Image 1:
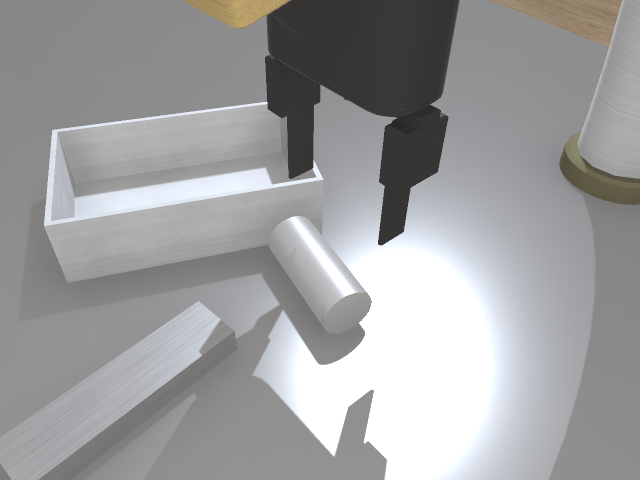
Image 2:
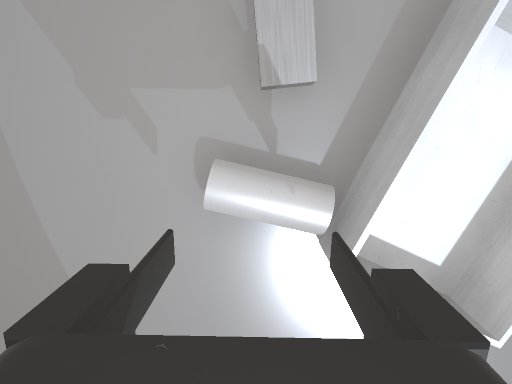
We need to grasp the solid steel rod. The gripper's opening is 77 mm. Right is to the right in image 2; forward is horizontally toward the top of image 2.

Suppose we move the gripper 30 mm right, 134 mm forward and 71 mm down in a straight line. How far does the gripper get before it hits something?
All the way
